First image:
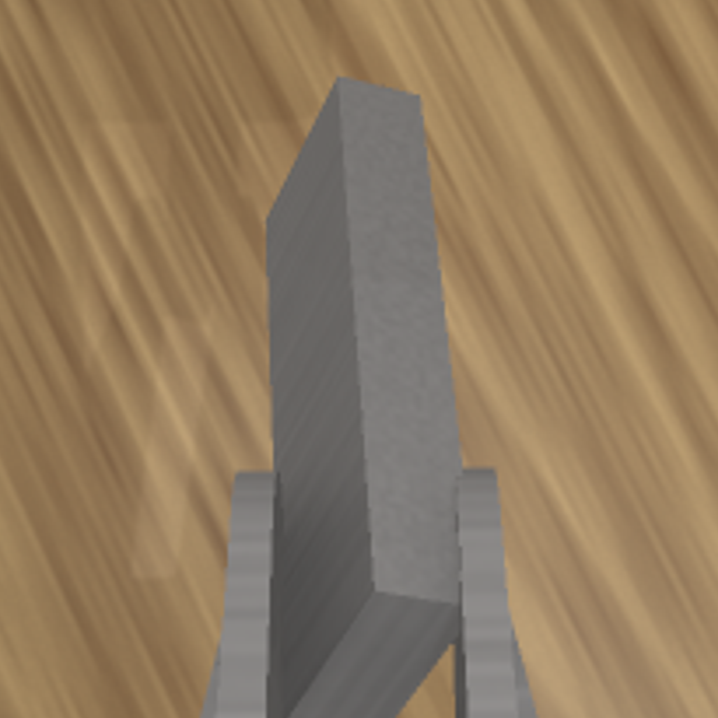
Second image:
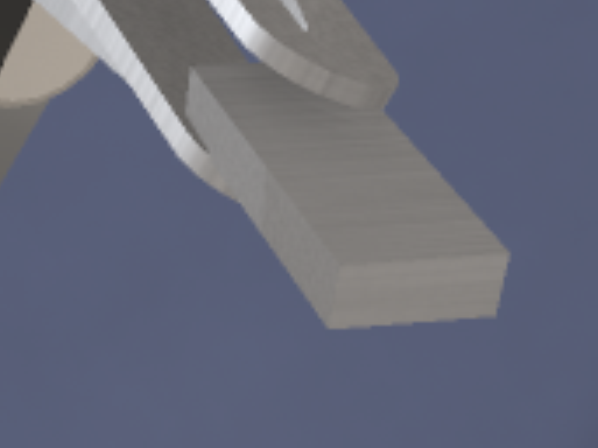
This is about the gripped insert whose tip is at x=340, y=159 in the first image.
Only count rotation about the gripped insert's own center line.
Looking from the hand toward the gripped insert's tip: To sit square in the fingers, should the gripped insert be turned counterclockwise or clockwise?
counterclockwise
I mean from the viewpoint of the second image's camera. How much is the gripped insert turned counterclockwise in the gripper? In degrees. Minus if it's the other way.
22
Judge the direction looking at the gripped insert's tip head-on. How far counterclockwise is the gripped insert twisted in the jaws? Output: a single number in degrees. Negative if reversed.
22
